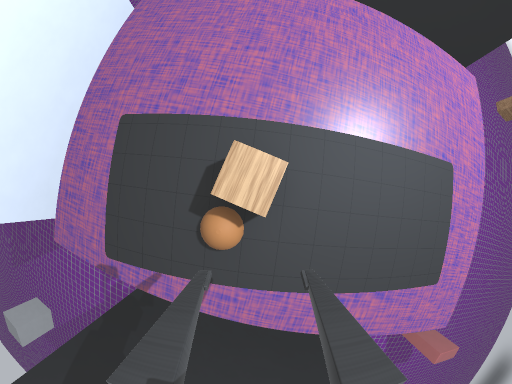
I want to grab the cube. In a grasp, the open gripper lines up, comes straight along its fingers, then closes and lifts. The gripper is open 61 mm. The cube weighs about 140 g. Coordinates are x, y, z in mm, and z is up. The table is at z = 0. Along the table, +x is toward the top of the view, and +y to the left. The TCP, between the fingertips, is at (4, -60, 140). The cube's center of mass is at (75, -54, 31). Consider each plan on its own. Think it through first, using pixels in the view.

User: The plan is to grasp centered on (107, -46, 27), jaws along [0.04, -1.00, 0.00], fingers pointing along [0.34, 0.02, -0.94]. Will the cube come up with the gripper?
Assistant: Open fingertips: (219, 156) and (269, 153)
Their height above the table: 27 mm
Way in: a finger hits the cube at (274, 160).
Answer: No

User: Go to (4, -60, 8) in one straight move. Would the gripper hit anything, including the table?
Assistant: Path of the gripper's tip: (256, 273) to (256, 236)
Height above the table: 140 mm to 8 mm
After 114 mm, a finger hits the dome at (224, 239).
Answer: Yes.
